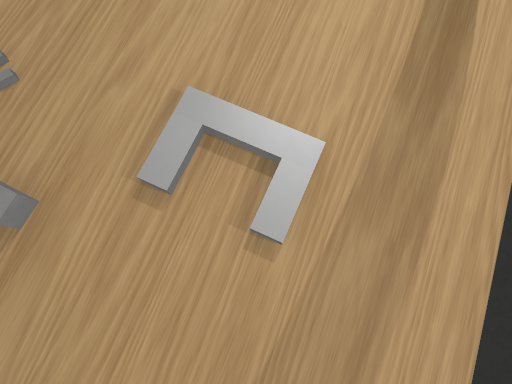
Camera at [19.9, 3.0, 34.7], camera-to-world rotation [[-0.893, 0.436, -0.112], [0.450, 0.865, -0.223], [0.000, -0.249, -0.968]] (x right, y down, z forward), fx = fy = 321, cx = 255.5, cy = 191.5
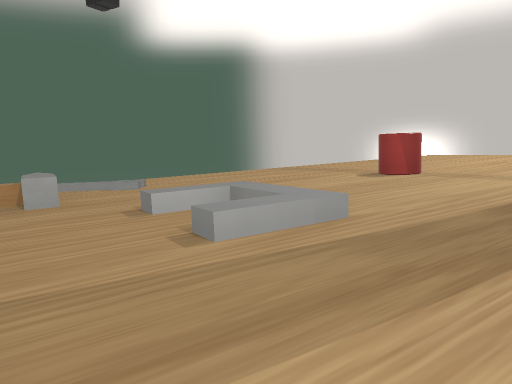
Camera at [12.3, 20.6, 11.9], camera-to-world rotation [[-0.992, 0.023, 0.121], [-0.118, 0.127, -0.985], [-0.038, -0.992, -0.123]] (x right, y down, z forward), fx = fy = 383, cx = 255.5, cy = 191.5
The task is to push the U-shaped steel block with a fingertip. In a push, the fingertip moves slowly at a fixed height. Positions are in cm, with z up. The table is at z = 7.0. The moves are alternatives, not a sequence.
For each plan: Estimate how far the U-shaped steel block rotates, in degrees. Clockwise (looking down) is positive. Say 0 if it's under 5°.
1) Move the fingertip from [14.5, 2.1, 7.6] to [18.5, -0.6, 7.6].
21
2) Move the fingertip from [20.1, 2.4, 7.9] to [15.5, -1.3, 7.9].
-19
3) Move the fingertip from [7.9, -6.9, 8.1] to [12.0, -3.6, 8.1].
19
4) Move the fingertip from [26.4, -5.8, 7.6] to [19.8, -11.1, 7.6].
33
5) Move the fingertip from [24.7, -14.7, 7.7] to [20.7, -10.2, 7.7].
0
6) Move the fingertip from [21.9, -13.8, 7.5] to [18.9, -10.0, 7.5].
0
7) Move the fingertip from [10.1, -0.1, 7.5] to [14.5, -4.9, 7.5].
0
